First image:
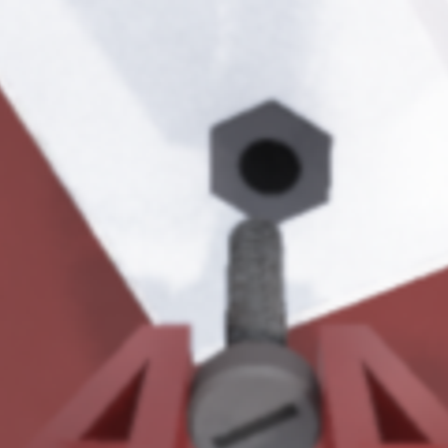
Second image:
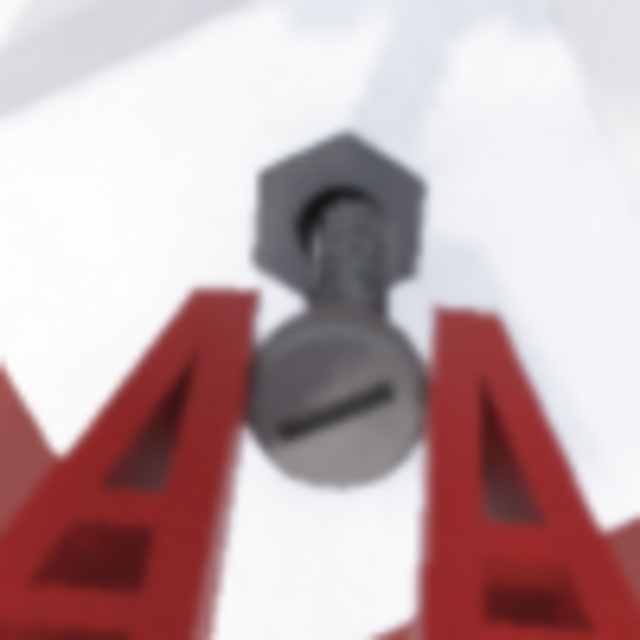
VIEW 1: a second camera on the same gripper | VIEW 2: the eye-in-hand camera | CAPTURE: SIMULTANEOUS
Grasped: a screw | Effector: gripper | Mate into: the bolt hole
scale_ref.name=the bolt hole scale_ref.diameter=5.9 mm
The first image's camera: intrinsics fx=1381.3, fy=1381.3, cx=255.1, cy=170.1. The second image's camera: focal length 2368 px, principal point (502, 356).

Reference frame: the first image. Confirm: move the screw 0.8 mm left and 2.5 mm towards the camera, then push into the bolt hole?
Not yet. Swing the screw's back end 8° left and 2° away from the camera, pivoting on its tip. Then make that move, and push it straight in.
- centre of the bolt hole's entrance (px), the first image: (269, 167)
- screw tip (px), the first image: (256, 240)
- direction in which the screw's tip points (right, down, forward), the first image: [0.00, -0.44, 0.90]
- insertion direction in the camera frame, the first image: [0.15, -0.44, 0.89]
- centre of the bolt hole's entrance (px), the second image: (340, 227)
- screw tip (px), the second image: (355, 236)
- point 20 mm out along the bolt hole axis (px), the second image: (374, 346)
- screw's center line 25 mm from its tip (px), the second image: (336, 401)
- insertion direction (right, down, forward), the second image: [-0.16, -0.39, 0.90]
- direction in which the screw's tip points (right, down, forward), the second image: [-0.02, -0.39, 0.92]
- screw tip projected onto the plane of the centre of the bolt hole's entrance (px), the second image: (341, 189)
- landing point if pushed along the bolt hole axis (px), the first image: (270, 193)

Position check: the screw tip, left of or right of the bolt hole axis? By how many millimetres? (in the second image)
right, 0.8 mm

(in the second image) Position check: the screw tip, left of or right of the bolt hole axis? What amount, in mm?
right, 0.8 mm

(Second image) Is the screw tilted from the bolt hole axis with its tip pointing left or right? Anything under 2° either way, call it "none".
right

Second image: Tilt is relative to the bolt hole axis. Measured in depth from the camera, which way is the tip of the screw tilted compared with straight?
Away from the camera

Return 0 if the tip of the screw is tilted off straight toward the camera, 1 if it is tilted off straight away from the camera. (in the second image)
1
